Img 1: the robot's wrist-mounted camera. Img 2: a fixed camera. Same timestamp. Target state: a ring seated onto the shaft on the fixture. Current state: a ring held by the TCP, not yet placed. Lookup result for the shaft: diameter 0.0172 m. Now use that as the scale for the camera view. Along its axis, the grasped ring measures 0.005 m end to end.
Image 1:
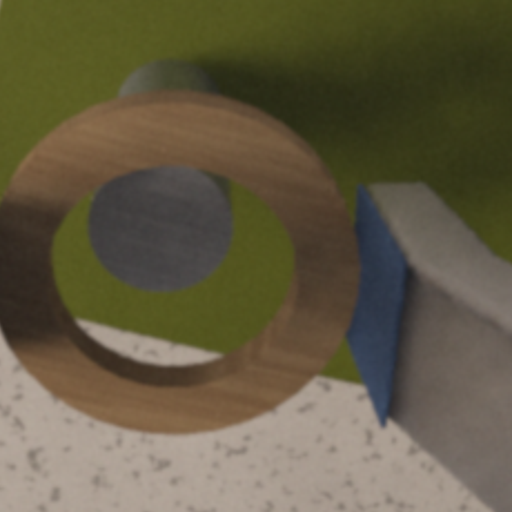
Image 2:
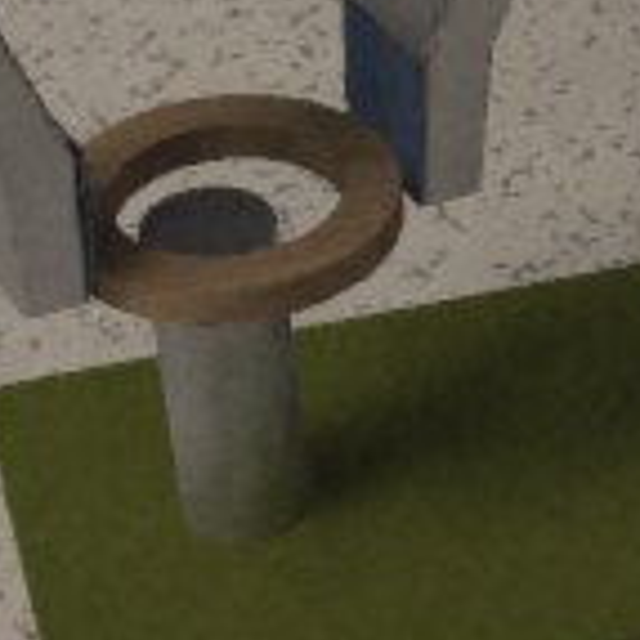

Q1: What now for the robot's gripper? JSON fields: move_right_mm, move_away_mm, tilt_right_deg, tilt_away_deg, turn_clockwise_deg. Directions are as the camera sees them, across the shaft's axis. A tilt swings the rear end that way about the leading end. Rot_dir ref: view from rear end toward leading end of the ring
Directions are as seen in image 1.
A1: {"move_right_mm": -1.8, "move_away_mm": -3.6, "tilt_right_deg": 0, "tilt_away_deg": 0, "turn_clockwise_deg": 0}
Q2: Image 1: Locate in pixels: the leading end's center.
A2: [172, 262]
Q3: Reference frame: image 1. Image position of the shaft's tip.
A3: [160, 228]
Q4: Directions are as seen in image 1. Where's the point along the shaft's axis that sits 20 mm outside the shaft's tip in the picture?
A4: [153, 310]
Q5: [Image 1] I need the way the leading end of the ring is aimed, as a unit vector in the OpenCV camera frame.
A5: [0.06, -0.27, 0.96]
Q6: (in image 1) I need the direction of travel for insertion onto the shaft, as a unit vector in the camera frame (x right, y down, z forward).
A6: [0.06, -0.27, 0.96]
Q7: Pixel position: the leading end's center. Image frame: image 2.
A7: [230, 223]
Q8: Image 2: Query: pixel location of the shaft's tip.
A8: [207, 224]
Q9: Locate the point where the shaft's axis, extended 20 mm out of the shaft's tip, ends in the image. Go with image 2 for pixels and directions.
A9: [187, 87]
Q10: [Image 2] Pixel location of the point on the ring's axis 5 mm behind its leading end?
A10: [226, 189]
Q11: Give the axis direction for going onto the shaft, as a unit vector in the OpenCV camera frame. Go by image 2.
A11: [-0.01, 0.75, 0.66]
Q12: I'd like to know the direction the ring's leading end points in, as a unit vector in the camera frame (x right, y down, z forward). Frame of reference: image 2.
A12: [-0.01, 0.75, 0.66]
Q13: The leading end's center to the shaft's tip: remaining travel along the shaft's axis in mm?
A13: 1.7 mm
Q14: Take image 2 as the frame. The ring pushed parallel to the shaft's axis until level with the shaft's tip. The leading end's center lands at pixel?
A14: [232, 235]
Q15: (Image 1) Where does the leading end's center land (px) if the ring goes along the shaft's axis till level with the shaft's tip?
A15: [173, 256]
